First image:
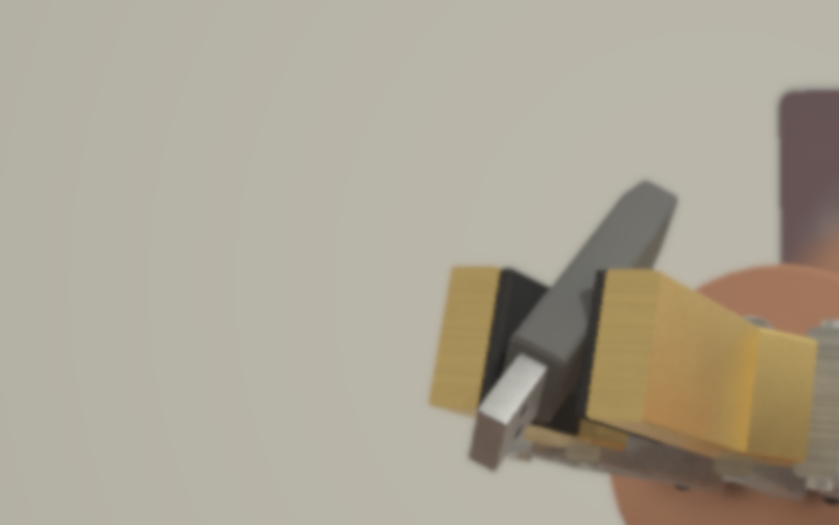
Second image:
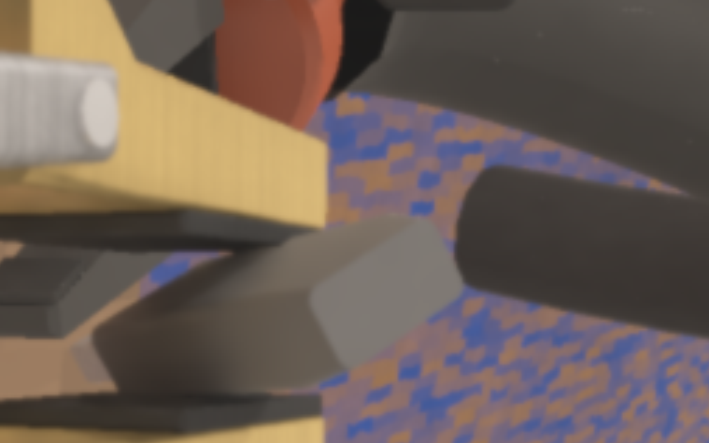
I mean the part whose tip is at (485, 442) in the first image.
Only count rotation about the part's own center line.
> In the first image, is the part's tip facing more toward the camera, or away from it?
toward
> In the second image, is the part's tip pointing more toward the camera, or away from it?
away
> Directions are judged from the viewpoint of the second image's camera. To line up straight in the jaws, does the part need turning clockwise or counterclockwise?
clockwise
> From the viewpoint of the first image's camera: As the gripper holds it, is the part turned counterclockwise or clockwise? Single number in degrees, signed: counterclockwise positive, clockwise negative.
-30
